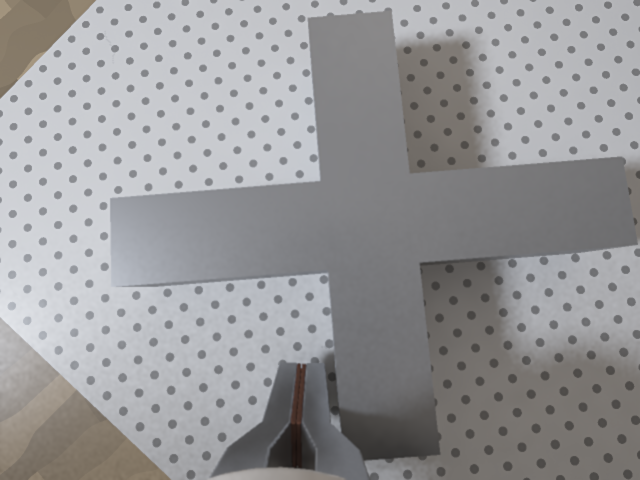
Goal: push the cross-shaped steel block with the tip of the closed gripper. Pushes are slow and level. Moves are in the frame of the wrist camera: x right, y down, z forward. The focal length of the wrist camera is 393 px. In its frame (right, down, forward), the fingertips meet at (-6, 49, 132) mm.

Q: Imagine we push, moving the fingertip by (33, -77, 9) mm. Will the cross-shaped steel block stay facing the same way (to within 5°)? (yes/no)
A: yes
